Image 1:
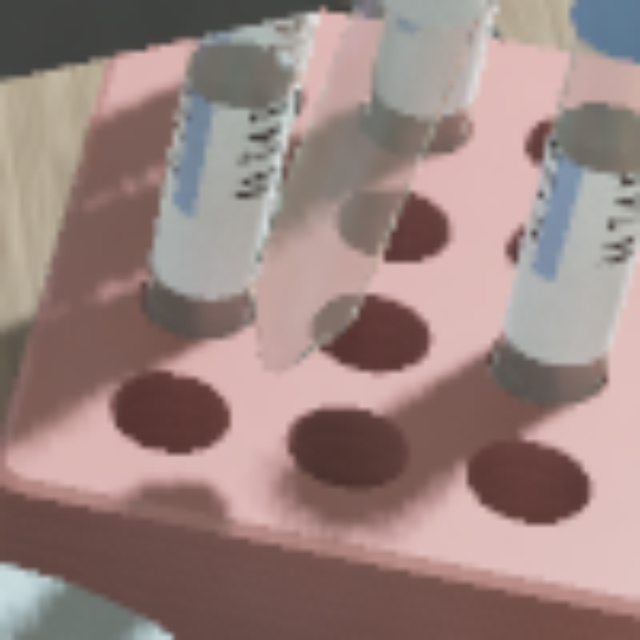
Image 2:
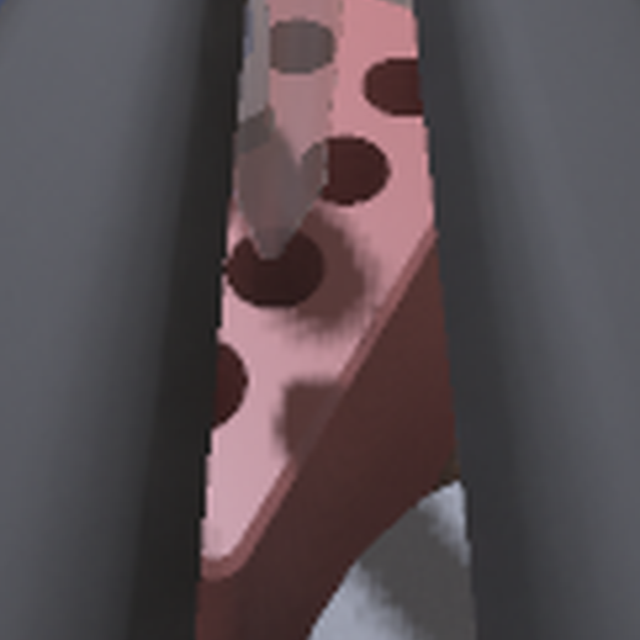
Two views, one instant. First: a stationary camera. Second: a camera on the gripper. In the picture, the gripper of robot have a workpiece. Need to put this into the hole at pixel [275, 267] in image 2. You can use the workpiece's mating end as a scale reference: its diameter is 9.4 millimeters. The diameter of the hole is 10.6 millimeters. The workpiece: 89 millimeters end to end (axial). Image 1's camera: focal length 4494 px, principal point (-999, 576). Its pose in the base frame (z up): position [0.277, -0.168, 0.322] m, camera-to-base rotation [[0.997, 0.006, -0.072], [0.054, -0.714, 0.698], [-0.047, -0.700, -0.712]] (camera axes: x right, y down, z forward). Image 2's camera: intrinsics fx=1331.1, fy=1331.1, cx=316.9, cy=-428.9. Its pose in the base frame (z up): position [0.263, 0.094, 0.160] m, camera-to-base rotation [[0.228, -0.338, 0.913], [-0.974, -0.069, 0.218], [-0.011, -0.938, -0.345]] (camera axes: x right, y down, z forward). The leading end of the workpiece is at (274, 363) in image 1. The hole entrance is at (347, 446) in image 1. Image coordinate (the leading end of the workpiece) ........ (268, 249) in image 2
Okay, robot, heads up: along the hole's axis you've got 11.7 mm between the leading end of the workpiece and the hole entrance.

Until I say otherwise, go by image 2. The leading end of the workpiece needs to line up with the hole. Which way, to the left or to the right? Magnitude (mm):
Right, 0.7 mm

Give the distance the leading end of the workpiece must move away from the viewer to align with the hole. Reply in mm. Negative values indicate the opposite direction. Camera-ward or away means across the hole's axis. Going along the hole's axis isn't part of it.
8.5

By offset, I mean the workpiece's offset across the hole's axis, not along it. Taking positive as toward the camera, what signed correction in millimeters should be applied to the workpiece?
-8.5 mm

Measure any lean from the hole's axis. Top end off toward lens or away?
away

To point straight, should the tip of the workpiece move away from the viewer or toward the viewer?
away
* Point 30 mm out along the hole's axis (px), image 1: (407, 188)
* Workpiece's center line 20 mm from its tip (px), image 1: (341, 200)
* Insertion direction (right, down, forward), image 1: [0.05, 0.70, 0.71]
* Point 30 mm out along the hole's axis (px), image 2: (269, 36)
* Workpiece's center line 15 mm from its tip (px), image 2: (281, 117)
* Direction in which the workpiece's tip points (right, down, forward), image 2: [-0.09, 0.96, 0.26]
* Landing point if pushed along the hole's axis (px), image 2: (271, 338)
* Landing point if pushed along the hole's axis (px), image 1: (254, 460)

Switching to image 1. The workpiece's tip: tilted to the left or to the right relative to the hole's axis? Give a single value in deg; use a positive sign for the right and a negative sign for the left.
-7

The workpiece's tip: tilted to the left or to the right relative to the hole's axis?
Left
